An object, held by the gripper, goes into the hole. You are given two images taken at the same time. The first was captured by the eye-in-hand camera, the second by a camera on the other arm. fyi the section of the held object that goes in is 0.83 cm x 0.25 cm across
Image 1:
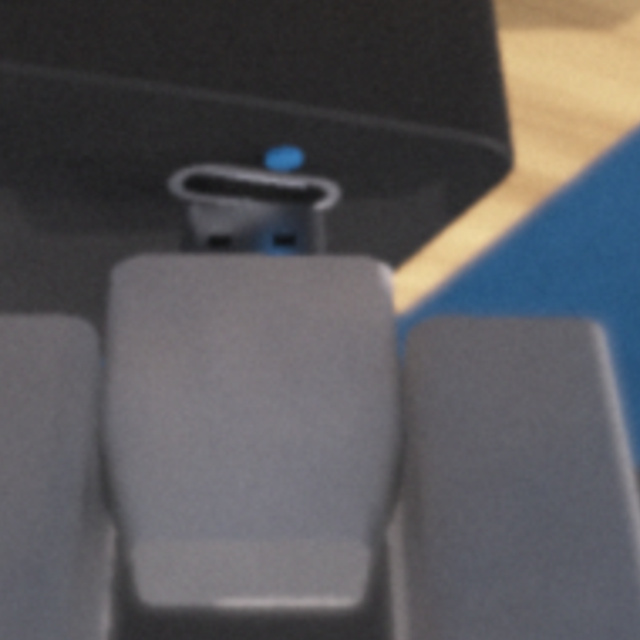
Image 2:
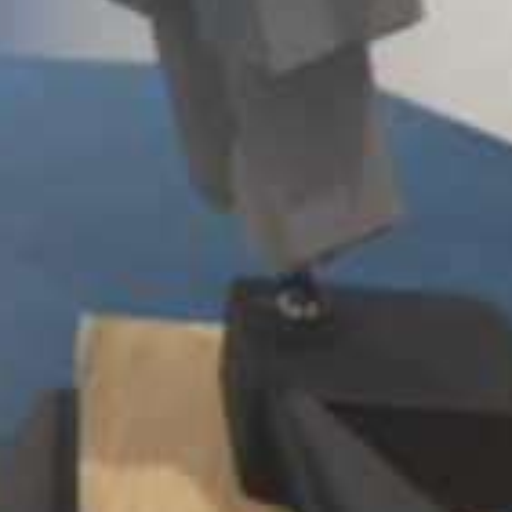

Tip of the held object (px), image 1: (252, 216)
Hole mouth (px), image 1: (255, 188)
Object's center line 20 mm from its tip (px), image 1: (251, 497)
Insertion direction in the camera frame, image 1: [-0.05, -0.94, 0.34]
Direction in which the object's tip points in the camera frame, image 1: [-0.01, -0.74, 0.67]
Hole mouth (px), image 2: (297, 306)
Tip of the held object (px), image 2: (300, 295)
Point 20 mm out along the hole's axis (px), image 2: (315, 171)
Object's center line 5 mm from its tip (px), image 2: (293, 265)
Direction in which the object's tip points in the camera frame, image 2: [0.27, 0.84, 0.47]
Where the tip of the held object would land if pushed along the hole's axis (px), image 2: (298, 306)
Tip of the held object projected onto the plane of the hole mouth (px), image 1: (251, 189)
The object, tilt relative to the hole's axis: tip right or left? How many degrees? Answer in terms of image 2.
Right, 18°
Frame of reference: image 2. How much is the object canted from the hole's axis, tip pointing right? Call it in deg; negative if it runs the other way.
18
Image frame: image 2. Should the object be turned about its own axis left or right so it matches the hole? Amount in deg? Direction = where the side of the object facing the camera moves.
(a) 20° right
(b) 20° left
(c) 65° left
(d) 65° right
b
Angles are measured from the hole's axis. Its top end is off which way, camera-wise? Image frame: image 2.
Toward the camera.
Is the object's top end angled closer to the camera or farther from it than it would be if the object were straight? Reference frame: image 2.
It's angled closer to the camera.
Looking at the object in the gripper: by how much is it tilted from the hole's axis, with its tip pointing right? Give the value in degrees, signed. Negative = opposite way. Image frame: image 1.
2
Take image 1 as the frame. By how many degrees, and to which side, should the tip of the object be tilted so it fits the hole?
2° to the left
